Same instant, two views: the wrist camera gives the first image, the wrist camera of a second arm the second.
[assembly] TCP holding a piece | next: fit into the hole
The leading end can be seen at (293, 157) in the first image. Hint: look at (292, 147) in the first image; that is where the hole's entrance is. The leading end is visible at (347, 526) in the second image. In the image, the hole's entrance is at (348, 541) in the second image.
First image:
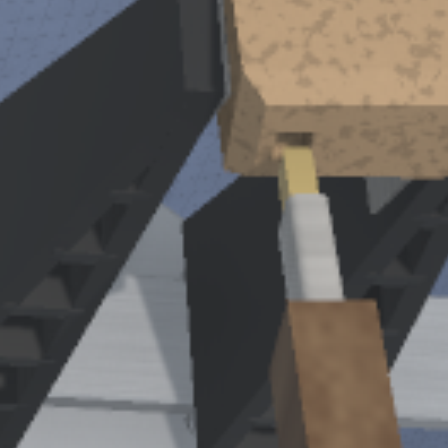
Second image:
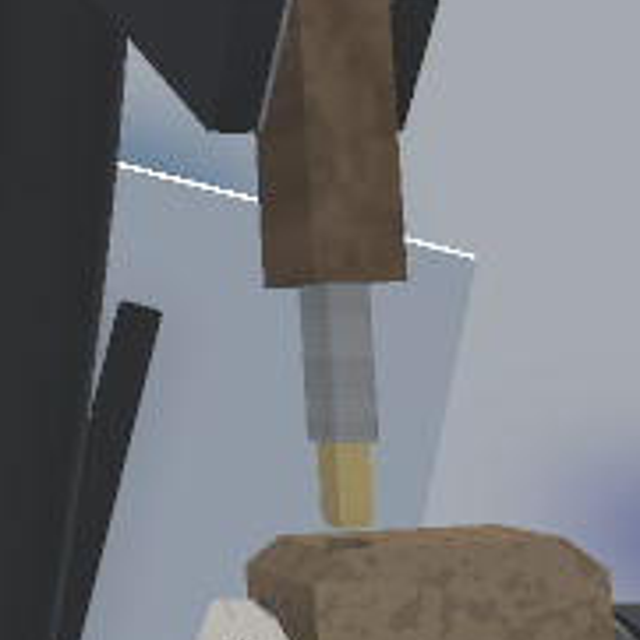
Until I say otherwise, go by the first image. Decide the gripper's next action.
It's lined up and straight, so guide it straight in.
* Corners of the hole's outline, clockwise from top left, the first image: (278, 132), (312, 132), (305, 162), (271, 162)
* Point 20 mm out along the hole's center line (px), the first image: (319, 324)
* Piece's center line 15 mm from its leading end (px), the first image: (313, 288)
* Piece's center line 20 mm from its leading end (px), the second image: (333, 284)
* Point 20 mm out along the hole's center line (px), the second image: (334, 298)
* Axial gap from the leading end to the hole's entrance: 1 mm
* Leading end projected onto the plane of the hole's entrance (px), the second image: (348, 541)
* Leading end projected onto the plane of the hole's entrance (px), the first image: (292, 147)
